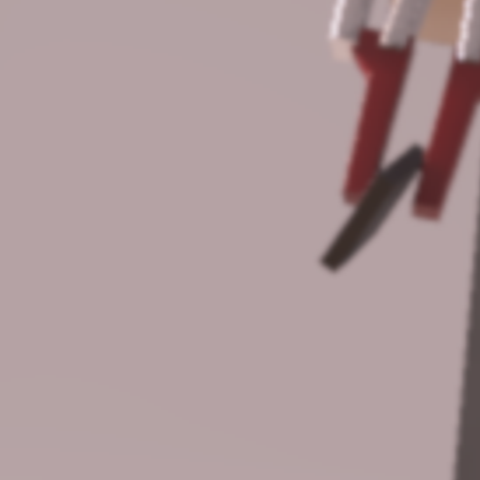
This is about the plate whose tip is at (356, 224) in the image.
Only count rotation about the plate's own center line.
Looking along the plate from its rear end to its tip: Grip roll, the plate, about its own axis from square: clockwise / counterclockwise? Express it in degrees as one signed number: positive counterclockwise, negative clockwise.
24.3
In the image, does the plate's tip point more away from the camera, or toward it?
Toward
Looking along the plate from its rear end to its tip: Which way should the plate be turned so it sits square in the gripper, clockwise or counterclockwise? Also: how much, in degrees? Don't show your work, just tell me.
Clockwise, 24.3°
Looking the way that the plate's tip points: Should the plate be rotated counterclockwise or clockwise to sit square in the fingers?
Clockwise
